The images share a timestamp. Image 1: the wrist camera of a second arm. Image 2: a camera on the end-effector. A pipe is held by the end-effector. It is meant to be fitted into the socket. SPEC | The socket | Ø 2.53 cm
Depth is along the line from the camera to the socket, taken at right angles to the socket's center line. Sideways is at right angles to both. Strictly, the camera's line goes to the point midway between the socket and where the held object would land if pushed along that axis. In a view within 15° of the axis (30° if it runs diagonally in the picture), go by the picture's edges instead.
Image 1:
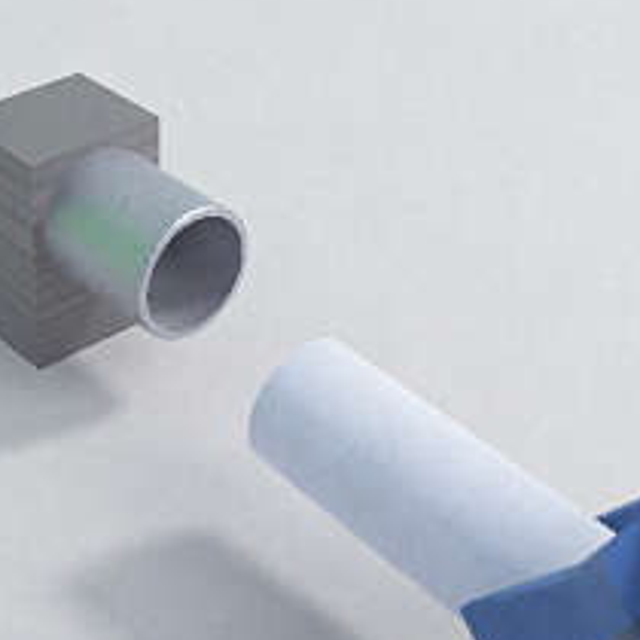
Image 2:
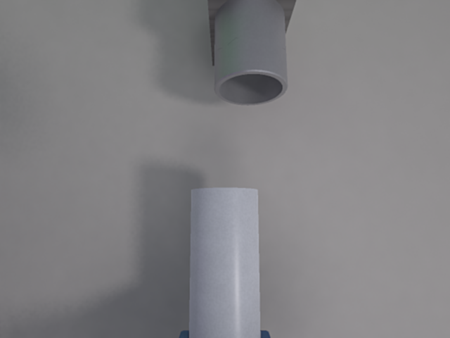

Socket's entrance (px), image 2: (250, 90)
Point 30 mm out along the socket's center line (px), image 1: (303, 344)
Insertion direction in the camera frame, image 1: [-0.60, -0.33, 0.73]
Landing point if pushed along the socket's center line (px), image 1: (155, 301)
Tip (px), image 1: (299, 400)
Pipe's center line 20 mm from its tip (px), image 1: (383, 463)
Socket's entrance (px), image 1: (195, 274)
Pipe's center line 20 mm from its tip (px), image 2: (224, 244)
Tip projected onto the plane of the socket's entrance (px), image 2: (224, 92)

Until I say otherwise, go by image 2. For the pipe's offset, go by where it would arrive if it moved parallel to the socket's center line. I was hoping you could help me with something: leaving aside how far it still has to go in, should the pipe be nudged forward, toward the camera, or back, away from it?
forward
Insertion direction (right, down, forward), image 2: [0.00, -0.98, 0.20]
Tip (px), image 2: (224, 190)
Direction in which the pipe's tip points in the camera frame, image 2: [0.00, -0.99, 0.14]

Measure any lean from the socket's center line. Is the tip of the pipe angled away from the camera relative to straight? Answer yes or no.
no

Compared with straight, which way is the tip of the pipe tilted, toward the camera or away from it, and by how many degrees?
Toward the camera, 3°

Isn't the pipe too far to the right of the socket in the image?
No

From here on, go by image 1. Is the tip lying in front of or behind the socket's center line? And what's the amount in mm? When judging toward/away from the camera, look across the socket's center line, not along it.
5.8 mm in front
